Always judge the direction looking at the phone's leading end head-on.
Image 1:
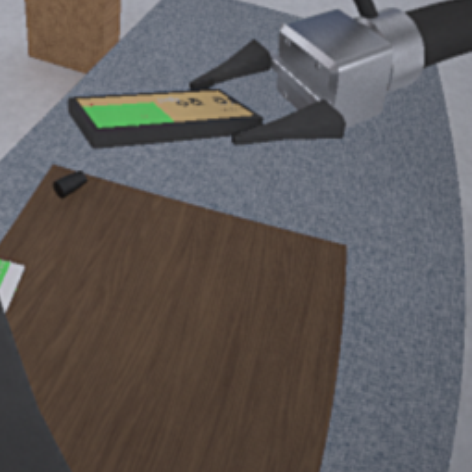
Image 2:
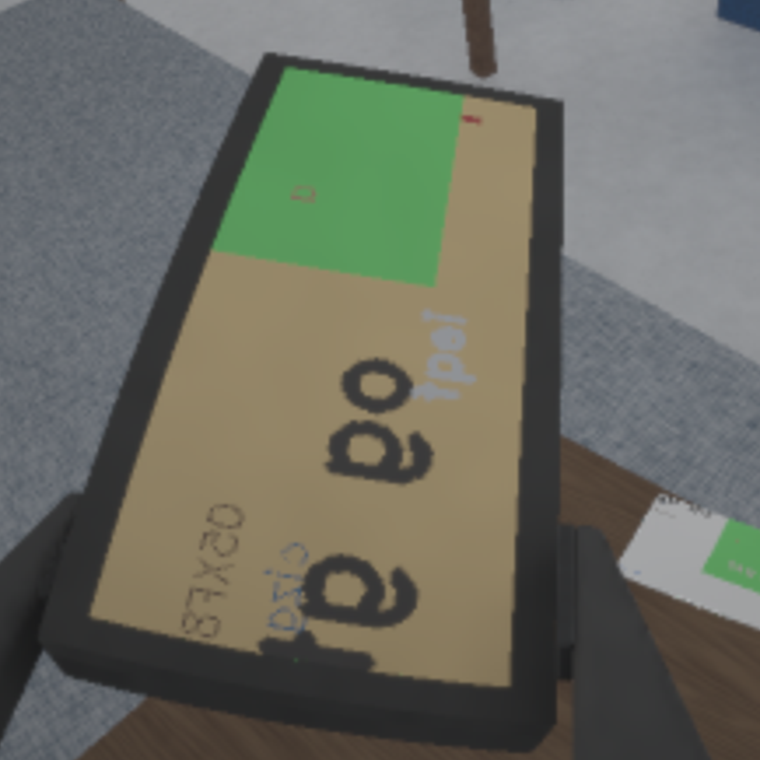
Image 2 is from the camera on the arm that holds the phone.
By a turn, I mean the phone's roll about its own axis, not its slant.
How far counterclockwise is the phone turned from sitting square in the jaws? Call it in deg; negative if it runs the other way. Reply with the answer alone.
+12
